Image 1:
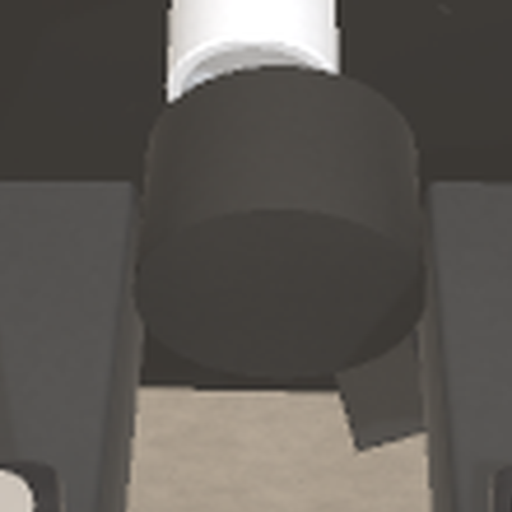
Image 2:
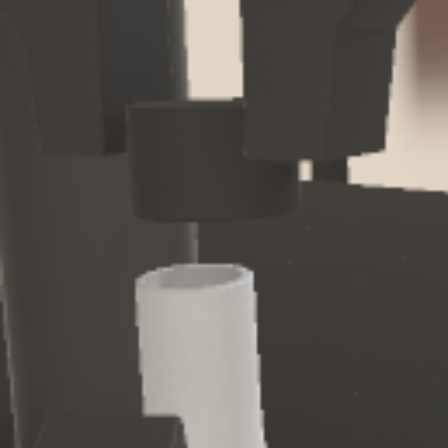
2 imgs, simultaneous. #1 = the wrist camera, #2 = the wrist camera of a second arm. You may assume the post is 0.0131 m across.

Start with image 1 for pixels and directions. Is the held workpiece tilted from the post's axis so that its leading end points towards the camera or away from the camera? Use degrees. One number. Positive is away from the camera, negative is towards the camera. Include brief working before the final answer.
If it were straight, the held workpiece would be seen about 53° from end-on
It's seen about 50° from end-on
Its tail end leans 53 - 50 = 3° towards the camera, so its leading end points away from the camera
Answer: 3

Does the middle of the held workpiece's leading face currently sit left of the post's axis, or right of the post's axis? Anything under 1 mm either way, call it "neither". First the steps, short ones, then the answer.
Leading end at (281, 153), post at (252, 94)
Gap along the axis ≈ 7.2 mm
Pushed straight on, it lands at (280, 75)
Its miss has a component of 27.7 px right
Scale that way ≈ 13.32 px/mm
Offset = 27.7 / 13.32 = 2.1 mm
Answer: Right

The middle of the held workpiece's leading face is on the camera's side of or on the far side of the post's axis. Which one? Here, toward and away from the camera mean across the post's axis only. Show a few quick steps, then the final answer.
Image 1: leading end at (281, 153), post at (252, 94)
Image 2: leading end at (217, 211), post at (194, 276)
Let g be the gap along the axis, d the offset away from image 1's camera, and s the offset to the right in image 1
s ≈ 2.1 mm
In image 1 it looks 4.2 mm out along the axis: 0.78 g + 0.63 d - 0.01 s = 4.2
In image 2 it looks 7.1 mm out along the axis: 0.97 g - 0.18 d - 0.15 s = 7.1
Solving: g = 7.2 mm, d = -2.2 mm
Answer: Camera's side
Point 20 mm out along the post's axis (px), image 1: (252, 332)
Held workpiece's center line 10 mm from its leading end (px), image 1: (280, 272)
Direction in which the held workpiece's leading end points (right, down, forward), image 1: [0.01, -0.67, 0.74]
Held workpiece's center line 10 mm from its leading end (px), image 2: (213, 121)
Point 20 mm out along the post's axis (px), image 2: (182, 98)
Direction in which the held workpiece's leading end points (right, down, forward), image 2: [0.03, 0.99, 0.13]
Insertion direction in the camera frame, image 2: [0.03, 0.98, 0.19]
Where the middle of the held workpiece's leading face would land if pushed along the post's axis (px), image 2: (221, 273)

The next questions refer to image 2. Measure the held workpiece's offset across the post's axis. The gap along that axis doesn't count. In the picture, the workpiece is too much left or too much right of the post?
Too much right

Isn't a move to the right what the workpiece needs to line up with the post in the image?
No
